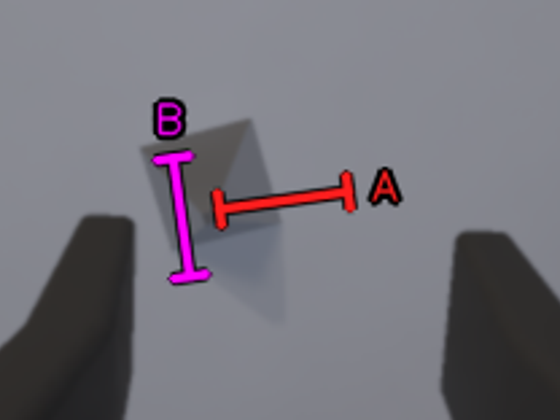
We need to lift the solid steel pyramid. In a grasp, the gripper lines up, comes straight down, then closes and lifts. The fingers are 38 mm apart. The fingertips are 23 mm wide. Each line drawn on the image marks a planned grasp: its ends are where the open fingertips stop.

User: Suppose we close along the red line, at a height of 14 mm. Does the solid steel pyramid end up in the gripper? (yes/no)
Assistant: no
